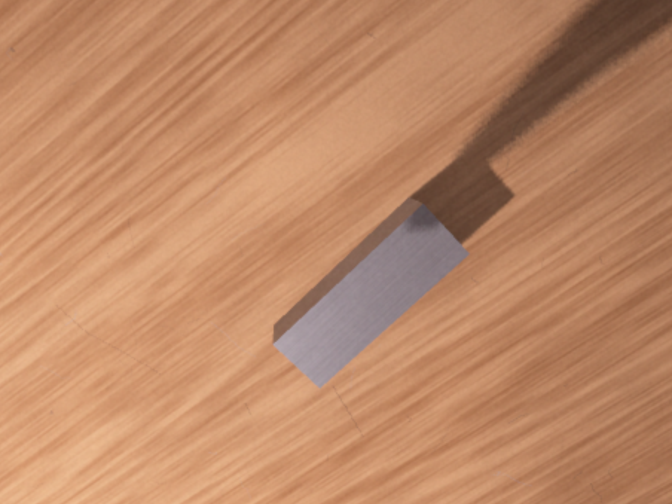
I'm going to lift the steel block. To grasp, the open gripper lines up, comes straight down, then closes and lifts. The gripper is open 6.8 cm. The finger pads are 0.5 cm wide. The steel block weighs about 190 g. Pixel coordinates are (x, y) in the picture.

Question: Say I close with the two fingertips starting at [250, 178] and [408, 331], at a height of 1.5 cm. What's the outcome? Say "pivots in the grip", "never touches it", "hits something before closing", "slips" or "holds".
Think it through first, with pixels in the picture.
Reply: Way in: clear.
The fingers overlap it by 0.3 cm from their tips.
Width at the pads: 2.0 cm
Once gripped, the pads press on it head-on.
Weight: about 190 g
Center of mass: [364, 292], 0.1 cm horizontally from the middle of where it's gripped
The pads can hold that.
Answer: holds
